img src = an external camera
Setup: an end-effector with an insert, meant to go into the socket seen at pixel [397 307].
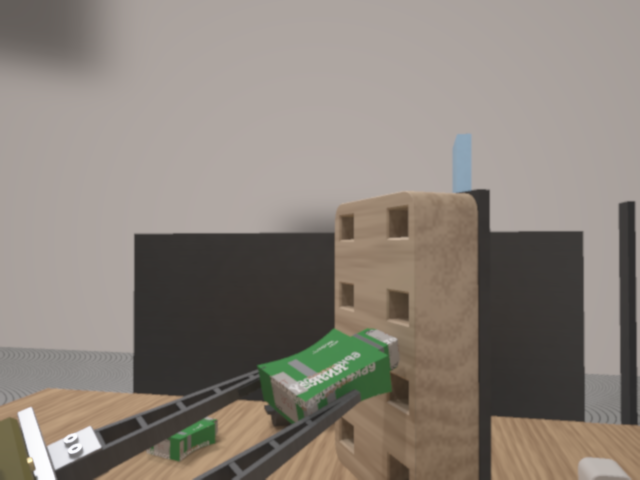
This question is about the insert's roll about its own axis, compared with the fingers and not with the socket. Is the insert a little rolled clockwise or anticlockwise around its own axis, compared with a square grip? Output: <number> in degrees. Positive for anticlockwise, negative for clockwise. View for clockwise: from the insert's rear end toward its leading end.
0

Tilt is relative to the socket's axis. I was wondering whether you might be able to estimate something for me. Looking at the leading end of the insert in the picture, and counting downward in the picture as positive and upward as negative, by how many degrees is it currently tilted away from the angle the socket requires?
-19°

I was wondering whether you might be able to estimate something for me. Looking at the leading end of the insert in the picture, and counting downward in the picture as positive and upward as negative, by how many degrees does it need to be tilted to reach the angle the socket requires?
+19°

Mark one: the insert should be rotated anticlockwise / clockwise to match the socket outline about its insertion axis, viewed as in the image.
anticlockwise

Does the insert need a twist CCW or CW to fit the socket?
It needs a 13° twist CCW.

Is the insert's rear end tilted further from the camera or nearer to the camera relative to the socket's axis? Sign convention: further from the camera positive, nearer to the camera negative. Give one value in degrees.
-9
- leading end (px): (387, 344)
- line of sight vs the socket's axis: 60°
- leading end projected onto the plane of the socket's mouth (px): (397, 343)
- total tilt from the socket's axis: 21°
